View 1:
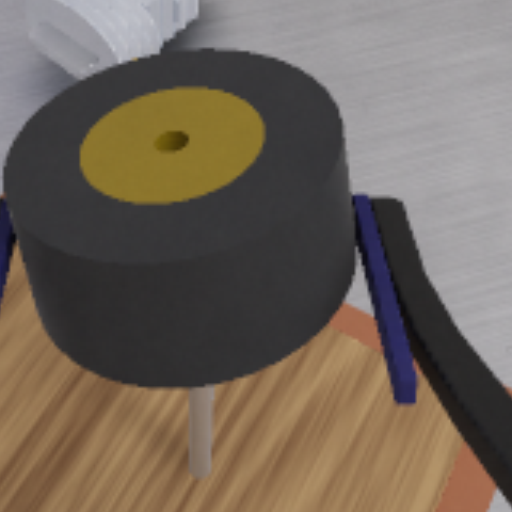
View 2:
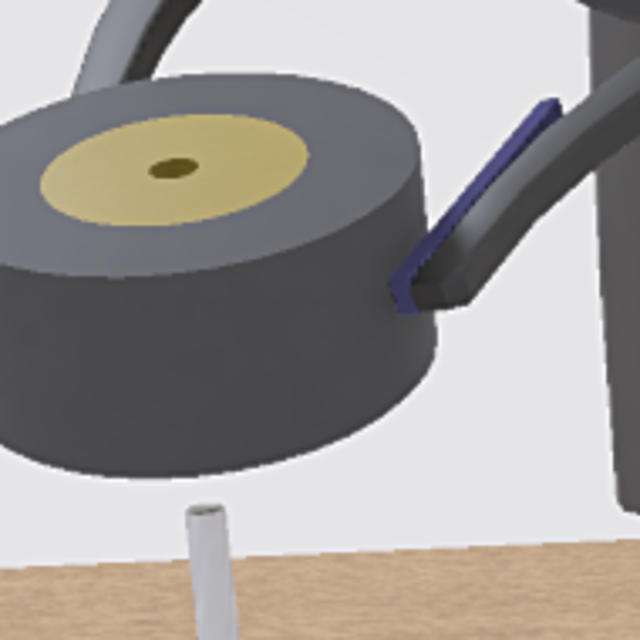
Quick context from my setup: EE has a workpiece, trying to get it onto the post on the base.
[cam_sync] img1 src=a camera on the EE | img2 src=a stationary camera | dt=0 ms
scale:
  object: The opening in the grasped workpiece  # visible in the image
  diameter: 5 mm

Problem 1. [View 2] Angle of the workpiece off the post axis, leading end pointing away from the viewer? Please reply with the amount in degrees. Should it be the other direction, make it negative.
18
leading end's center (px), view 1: x=195, y=260
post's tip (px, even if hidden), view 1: x=202, y=312
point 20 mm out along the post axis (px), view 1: x=204, y=240
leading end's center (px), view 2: x=199, y=367
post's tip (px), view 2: x=204, y=506
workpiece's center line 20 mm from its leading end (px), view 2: x=176, y=186
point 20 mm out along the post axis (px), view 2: x=183, y=312
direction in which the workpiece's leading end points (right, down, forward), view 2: [0.13, 0.86, 0.49]
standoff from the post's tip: 14.5 mm
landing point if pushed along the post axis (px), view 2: x=214, y=507
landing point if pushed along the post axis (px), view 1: x=194, y=312
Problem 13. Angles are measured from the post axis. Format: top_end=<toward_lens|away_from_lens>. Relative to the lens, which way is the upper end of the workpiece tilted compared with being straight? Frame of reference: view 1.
top_end=away_from_lens
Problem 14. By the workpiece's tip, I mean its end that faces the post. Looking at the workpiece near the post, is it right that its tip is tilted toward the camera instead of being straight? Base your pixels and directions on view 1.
Yes
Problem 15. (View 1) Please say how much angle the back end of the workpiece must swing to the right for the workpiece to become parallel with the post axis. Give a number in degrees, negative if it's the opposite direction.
9
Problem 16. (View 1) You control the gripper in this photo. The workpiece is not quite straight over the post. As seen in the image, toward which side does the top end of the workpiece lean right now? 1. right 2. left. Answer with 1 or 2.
2
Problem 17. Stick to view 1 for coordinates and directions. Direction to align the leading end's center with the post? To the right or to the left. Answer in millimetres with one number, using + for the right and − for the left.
1.3
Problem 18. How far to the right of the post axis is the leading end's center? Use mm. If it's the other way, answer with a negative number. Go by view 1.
-1.3
